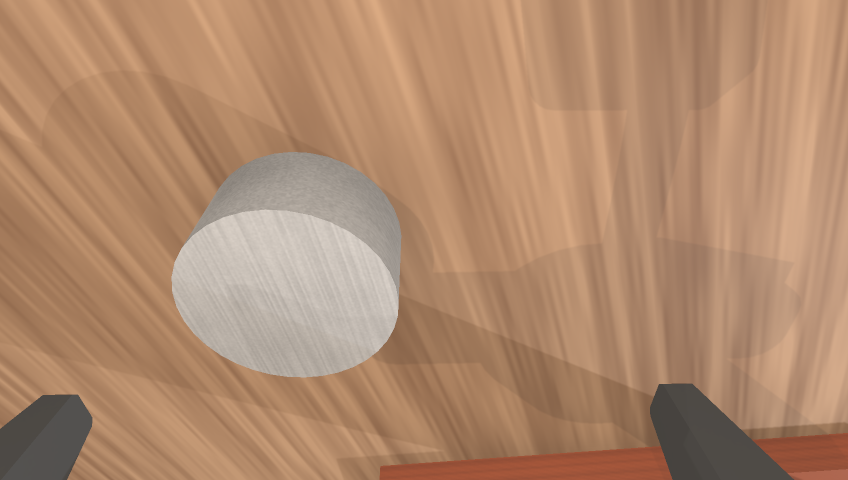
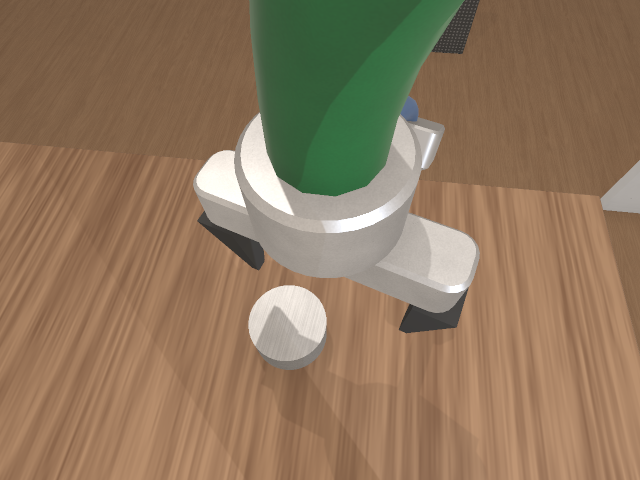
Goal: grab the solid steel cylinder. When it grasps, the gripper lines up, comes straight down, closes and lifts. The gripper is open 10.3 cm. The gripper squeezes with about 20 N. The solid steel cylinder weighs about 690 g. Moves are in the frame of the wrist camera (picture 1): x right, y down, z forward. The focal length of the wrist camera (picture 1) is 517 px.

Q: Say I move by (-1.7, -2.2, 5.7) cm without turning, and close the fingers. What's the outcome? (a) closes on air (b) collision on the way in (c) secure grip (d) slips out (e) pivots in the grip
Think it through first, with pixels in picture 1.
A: Open fingertips: (154, 266) and (508, 260)
Their height above the table: 1.7 cm
Way in: clear.
The fingers overlap it by 1.4 cm from their tips.
Width at the pads: 6.0 cm
Once gripped, the pads press on it head-on.
Weight: about 690 g
Center of mass: (298, 268), 0.3 cm horizontally from the middle of where it's gripped
The pads can hold that.
Answer: c
